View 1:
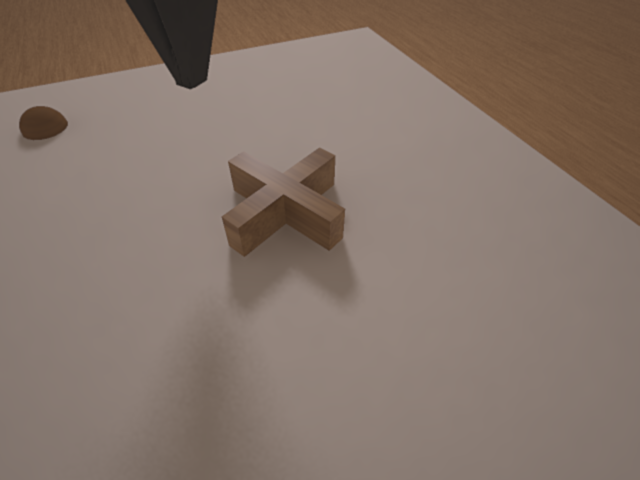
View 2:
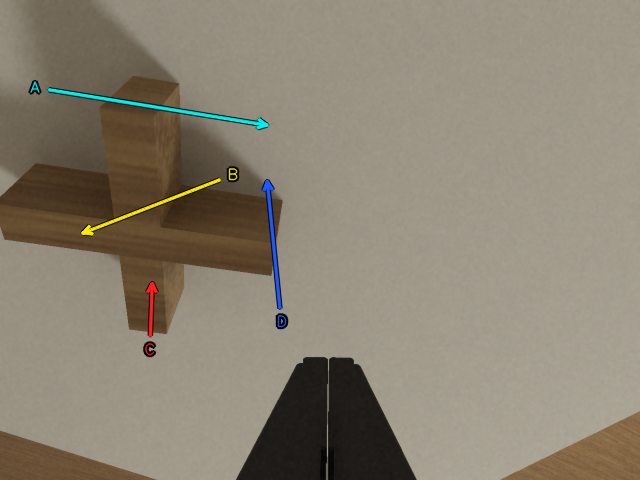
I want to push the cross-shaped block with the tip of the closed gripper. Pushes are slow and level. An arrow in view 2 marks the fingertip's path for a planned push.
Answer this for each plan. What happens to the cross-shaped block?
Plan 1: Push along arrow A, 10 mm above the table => It slides, and turns clockwise by about 50° (seen from above).
